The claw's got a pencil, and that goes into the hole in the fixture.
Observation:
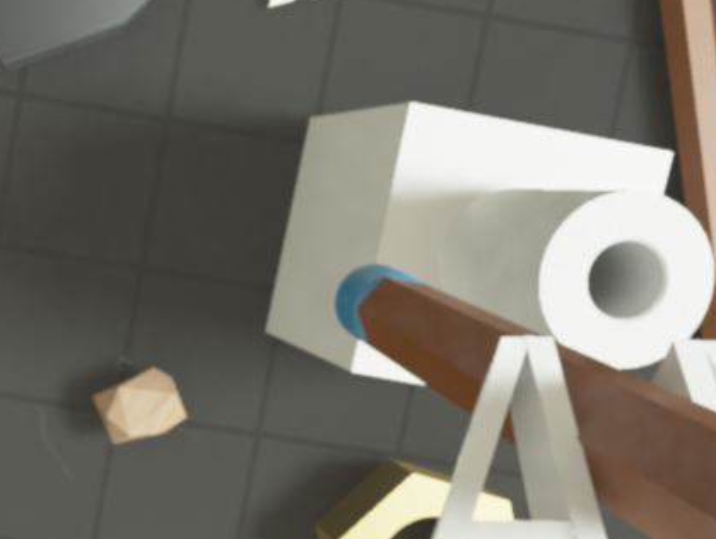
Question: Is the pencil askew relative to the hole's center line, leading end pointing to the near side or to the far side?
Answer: far side

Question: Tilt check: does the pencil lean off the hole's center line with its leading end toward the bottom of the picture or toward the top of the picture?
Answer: up

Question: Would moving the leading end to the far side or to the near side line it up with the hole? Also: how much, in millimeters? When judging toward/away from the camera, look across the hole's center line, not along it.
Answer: far side, 31.8 mm

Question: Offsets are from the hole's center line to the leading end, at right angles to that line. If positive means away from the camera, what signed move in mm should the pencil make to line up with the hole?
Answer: +31.8 mm

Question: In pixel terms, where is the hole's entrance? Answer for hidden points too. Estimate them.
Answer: (626, 280)

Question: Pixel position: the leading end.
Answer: (371, 301)

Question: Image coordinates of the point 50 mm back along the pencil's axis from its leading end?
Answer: (490, 366)

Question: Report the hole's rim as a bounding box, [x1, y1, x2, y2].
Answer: [588, 240, 665, 319]

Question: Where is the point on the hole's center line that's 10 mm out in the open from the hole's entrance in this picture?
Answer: (662, 285)

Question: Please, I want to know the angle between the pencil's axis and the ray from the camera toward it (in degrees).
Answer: 14.0°

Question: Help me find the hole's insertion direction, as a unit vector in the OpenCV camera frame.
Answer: [-0.04, -0.18, 0.98]

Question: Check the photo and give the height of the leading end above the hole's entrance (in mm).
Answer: 4.9 mm

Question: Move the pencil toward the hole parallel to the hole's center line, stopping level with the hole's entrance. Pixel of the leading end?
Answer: (361, 298)

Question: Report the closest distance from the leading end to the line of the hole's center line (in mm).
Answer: 32.9 mm
